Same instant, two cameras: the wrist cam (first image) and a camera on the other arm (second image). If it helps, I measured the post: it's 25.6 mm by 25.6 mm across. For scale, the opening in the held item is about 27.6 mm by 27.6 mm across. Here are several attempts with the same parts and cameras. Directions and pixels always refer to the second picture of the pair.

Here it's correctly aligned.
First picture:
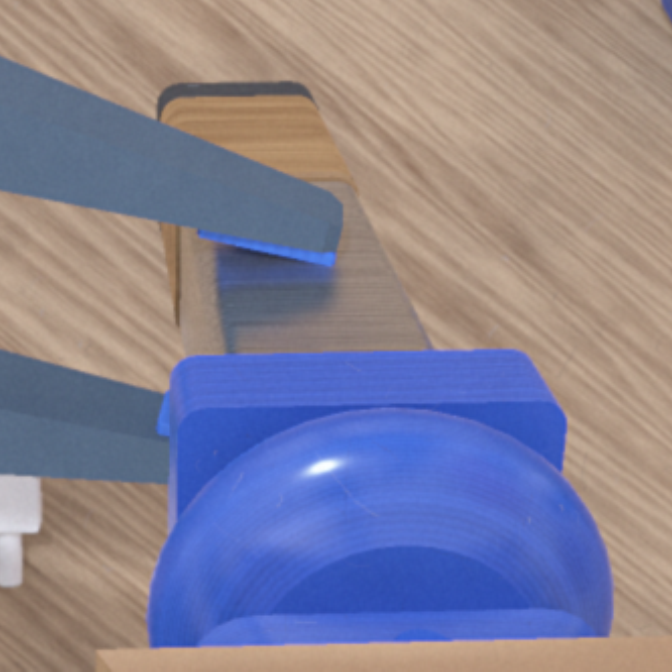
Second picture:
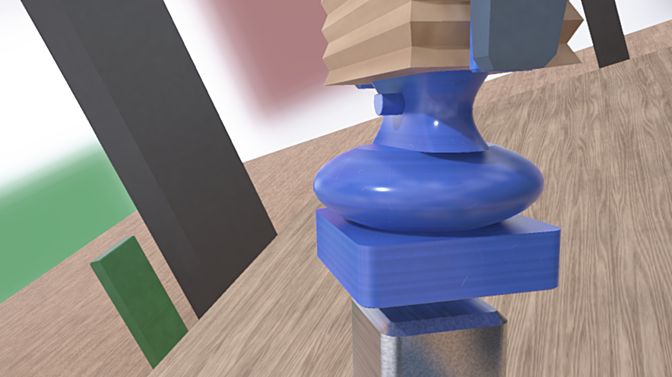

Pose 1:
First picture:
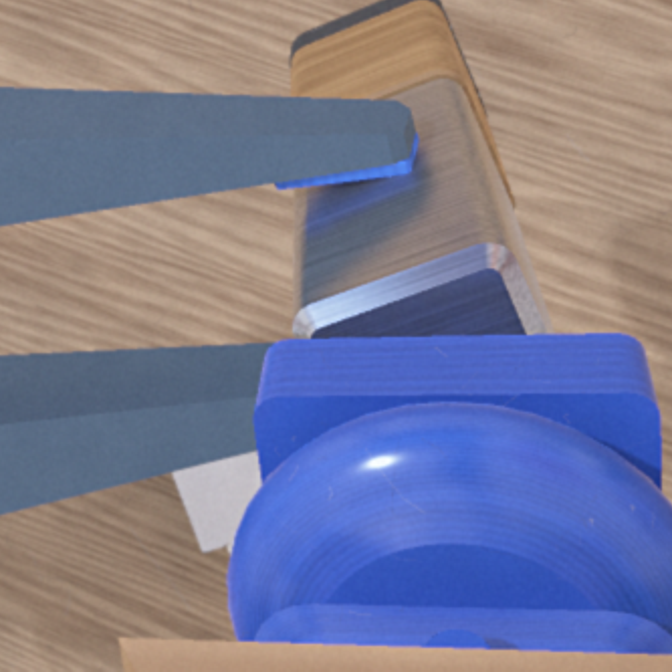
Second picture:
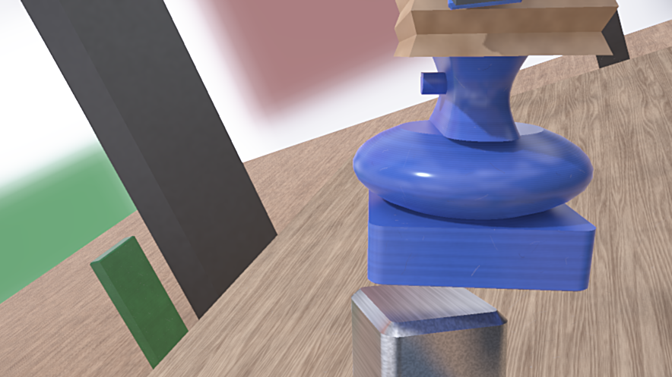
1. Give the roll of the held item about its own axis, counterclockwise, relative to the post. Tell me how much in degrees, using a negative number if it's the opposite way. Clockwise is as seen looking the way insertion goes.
-18

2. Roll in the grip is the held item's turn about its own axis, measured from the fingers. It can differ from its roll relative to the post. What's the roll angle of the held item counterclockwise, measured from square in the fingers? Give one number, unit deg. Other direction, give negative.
8

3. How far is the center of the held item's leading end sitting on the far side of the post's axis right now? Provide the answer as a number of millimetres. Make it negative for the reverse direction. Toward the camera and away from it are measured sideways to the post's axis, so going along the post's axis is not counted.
1.8

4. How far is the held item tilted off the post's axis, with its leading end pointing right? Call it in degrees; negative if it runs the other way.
-3

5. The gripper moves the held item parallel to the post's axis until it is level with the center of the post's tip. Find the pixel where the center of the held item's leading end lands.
x=460, y=296

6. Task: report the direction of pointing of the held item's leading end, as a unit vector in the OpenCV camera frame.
[0.01, 0.96, 0.26]
